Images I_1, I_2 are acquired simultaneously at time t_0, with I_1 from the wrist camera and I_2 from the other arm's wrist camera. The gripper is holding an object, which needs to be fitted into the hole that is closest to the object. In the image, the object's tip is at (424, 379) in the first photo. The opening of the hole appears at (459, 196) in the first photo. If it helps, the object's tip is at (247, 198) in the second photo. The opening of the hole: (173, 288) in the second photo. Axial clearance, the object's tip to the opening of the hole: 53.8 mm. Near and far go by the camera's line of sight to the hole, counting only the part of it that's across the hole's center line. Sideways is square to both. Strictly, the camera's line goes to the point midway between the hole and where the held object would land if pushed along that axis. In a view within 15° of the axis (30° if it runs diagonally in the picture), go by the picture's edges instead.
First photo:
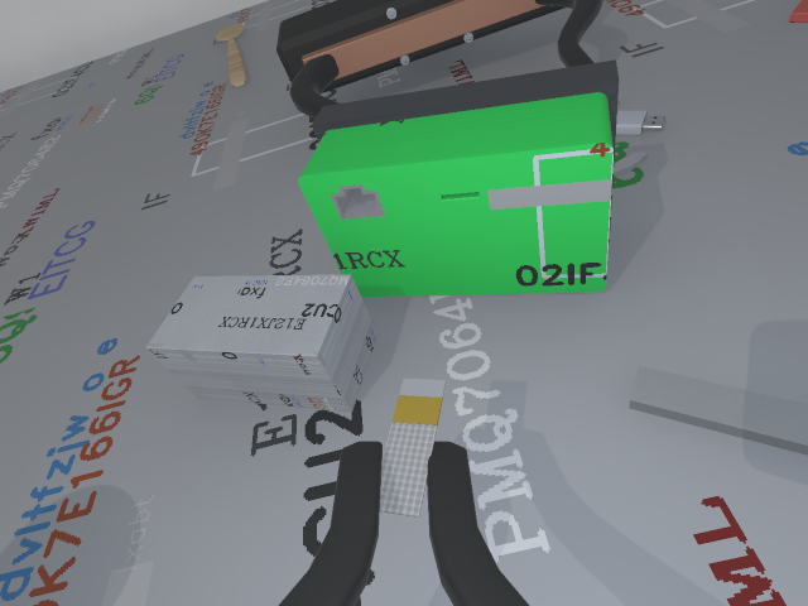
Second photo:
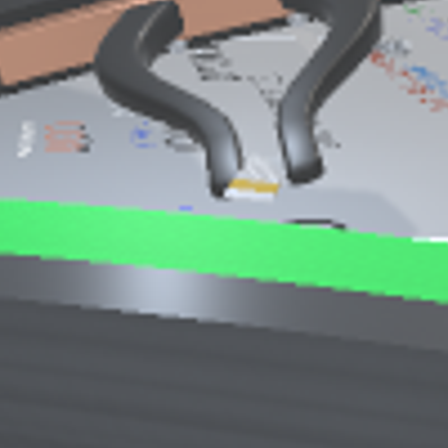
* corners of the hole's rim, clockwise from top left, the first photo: (441, 196), (478, 192), (479, 197), (442, 200)
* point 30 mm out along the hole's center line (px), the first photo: (442, 277)
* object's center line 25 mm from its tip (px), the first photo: (396, 502)
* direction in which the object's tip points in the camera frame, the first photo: [0.22, -0.75, 0.62]
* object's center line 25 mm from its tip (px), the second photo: (269, 160)
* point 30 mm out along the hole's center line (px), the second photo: (216, 214)
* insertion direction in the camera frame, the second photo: [-0.31, 0.53, -0.79]
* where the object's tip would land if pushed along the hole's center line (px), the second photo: (181, 324)
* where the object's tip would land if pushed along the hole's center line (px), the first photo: (459, 213)
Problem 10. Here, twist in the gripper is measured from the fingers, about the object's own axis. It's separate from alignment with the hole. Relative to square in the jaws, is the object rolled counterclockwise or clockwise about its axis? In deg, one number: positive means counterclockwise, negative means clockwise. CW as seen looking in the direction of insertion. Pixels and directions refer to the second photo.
16
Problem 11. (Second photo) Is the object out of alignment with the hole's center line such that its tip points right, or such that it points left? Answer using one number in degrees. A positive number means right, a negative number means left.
-1
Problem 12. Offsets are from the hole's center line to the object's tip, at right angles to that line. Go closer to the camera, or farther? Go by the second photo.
Closer.
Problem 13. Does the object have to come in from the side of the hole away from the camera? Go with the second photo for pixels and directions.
Yes
